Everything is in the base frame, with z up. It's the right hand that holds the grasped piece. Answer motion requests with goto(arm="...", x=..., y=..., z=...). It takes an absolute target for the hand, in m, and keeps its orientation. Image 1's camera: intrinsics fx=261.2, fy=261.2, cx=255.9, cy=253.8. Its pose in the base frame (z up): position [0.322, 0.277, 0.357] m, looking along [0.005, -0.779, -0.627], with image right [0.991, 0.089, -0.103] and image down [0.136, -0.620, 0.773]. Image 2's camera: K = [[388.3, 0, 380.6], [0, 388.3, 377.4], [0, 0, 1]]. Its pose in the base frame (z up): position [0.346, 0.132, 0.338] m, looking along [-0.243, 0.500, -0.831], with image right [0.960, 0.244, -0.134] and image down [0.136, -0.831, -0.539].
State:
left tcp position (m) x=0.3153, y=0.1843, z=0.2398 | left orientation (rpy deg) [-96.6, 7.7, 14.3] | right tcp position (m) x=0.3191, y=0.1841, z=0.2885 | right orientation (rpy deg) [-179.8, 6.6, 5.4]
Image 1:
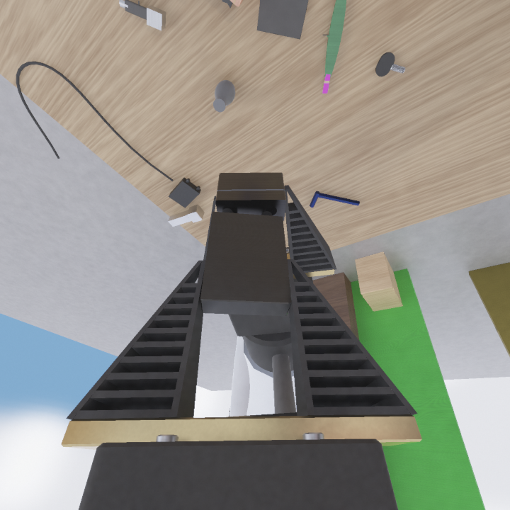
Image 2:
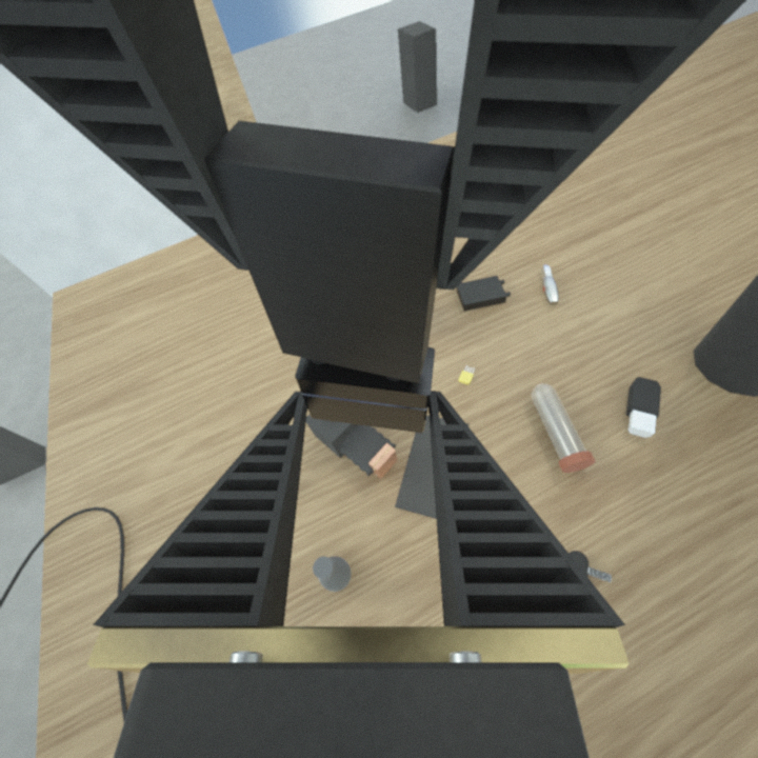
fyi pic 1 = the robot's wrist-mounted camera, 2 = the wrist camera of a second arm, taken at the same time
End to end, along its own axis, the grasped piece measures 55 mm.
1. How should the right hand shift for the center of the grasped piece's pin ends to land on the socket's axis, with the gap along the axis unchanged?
goto(arm="right", x=0.3210, y=0.1853, z=0.2883)
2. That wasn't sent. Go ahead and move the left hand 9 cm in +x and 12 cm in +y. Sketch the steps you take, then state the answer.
Now at x=0.3153, y=0.1843, z=0.2398
Move by x=0.0900, y=0.1200, z=0.0000
x: 0.3153 + 0.0900 = 0.4053
y: 0.1843 + 0.1200 = 0.3043
z: 0.2398 + 0.0000 = 0.2398
Answer: goto(arm="left", x=0.4053, y=0.3043, z=0.2398)
